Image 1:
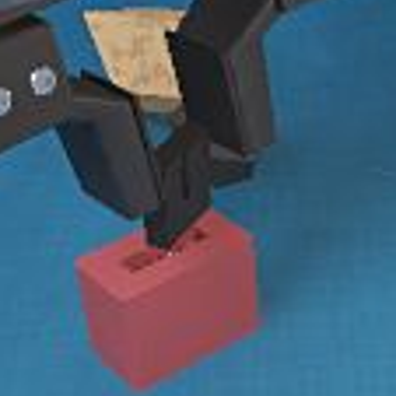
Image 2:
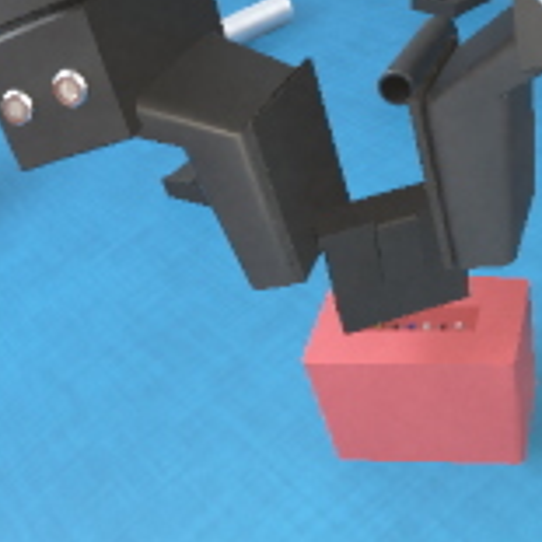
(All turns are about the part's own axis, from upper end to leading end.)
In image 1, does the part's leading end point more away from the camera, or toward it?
away

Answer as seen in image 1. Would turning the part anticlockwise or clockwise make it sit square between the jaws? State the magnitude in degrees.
clockwise, 27.3 degrees

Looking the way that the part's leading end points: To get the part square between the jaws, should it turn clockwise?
yes
